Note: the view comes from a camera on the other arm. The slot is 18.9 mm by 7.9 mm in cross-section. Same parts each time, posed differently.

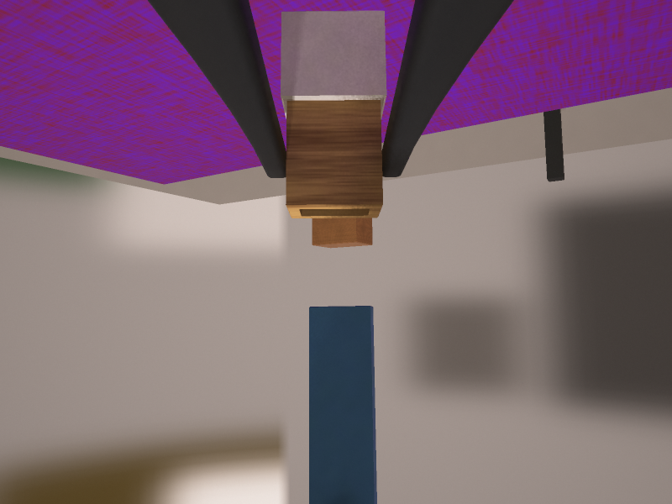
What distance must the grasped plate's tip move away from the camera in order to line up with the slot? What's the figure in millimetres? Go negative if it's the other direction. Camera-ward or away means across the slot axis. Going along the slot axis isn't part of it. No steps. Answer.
-5.5

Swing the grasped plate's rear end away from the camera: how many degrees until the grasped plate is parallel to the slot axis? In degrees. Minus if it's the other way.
0

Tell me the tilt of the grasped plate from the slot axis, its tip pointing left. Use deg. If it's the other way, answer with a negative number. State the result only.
0
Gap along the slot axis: 25.6 mm

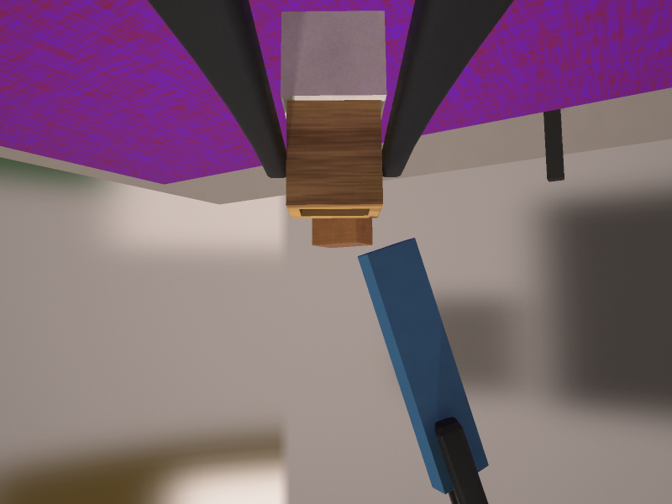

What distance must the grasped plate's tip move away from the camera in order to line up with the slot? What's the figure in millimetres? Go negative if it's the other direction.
-10.1

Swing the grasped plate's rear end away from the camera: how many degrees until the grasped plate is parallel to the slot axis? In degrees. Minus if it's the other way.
-10

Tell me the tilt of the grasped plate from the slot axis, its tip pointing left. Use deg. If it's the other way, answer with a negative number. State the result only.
+17

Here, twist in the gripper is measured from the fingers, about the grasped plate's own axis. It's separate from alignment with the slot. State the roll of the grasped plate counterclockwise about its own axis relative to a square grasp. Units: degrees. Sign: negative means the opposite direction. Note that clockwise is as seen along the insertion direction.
-24
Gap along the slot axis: 8.2 mm
